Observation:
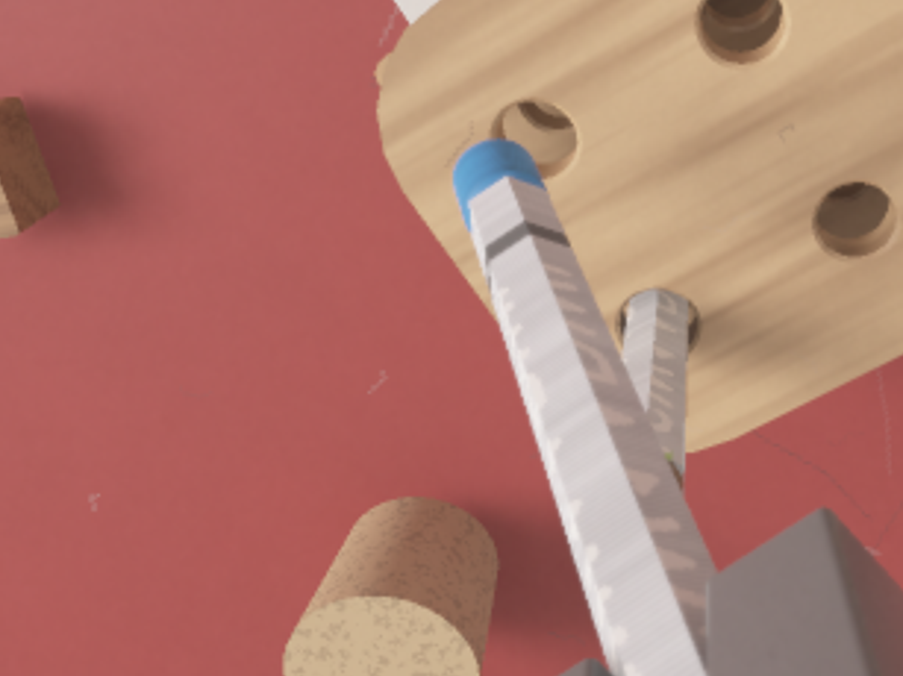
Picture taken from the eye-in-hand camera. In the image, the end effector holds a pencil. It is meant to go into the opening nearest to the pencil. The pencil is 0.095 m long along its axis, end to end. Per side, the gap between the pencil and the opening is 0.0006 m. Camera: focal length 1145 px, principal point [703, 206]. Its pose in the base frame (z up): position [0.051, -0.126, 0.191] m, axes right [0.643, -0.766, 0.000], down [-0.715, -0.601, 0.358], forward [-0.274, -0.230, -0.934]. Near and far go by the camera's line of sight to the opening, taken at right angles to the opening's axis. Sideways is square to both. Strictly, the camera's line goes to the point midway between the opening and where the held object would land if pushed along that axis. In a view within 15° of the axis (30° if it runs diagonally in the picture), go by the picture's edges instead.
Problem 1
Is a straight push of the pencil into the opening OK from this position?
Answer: No. Tilt the pencil's back end 22 degrees to the left, pivoting on its leading end. Shift the pencil 3 mm to the right and 1 mm further from the camera. Then guide it straight in.

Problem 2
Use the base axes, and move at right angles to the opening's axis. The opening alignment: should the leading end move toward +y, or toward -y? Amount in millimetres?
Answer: -y, 3 mm

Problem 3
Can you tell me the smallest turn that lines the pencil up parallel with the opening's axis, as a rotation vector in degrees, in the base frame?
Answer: [-21, -5, 0]

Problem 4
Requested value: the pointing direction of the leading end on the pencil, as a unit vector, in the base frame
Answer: [-0.08, 0.36, -0.93]

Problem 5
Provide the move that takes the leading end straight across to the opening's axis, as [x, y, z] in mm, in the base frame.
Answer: [-0.4, -3.1, 0.0]
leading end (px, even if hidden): [493, 171]
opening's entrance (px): [535, 142]
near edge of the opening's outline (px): [552, 106]
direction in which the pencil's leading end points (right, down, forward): [-0.33, -0.49, 0.81]
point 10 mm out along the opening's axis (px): [523, 167]
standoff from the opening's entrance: 18 mm
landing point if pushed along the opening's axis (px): [517, 124]
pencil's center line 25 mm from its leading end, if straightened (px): [445, 262]
